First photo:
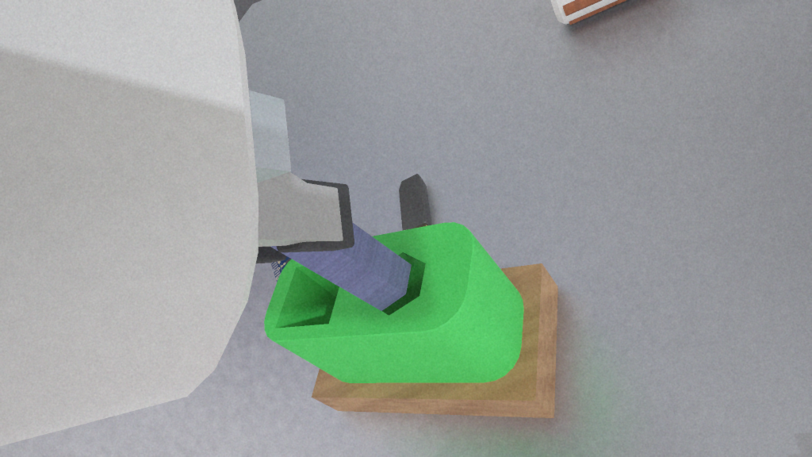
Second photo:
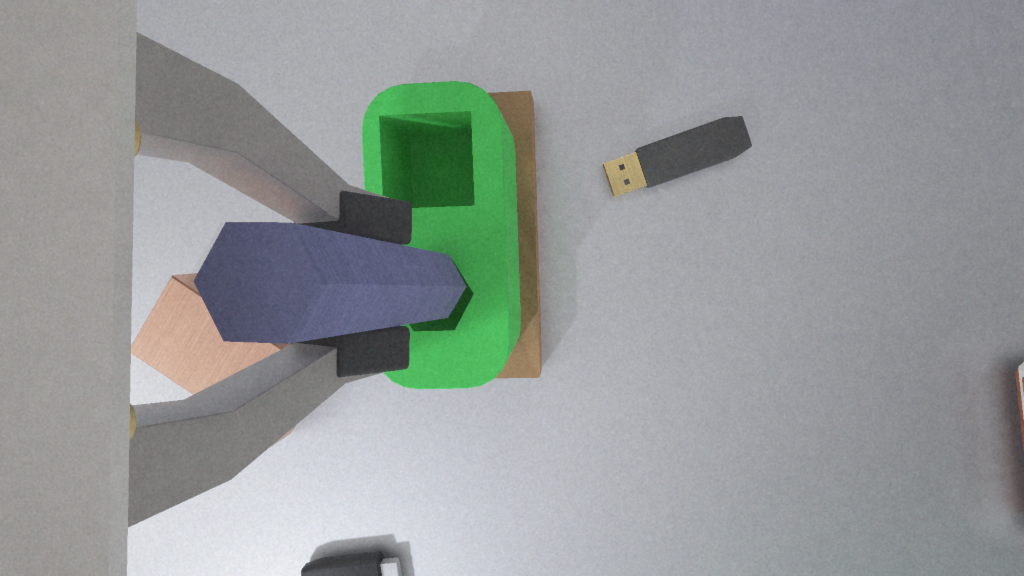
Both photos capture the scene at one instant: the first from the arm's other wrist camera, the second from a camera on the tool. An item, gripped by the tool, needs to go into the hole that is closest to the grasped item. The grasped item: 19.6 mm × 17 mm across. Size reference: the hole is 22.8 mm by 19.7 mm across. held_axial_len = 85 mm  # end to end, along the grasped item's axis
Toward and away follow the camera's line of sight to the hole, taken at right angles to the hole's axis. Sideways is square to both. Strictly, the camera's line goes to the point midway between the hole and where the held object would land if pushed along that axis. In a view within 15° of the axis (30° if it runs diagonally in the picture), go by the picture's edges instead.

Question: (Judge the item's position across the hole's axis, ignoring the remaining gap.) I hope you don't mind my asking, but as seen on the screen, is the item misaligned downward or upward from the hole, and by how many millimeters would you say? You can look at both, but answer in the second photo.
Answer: Upward, 2.6 mm
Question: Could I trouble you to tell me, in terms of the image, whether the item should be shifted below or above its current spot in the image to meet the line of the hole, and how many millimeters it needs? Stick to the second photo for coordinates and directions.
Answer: Below, 2.6 mm
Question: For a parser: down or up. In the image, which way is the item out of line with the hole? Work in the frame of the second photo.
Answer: up
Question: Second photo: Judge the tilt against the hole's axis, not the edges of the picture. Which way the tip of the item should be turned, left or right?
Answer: It should be turned to the left.
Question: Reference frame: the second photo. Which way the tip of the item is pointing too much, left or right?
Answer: It points too much to the right.
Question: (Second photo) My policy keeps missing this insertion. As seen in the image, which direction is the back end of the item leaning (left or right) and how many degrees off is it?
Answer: Left, 5 degrees
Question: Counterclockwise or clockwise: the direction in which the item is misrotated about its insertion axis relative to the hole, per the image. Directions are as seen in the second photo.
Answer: clockwise
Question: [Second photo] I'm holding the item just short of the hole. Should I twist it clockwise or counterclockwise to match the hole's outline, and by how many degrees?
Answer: Counterclockwise, 3 degrees.
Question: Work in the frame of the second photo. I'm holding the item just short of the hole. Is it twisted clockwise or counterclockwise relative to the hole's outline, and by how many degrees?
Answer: Clockwise, 3 degrees.
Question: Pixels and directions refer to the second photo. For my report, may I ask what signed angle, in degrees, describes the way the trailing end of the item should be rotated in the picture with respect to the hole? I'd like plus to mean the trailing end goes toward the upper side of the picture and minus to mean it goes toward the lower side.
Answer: -4°
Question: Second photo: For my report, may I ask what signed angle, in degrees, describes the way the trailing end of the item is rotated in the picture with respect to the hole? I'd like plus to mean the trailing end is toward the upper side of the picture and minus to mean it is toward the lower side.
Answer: +4°
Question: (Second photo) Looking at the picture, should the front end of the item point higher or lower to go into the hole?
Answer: higher
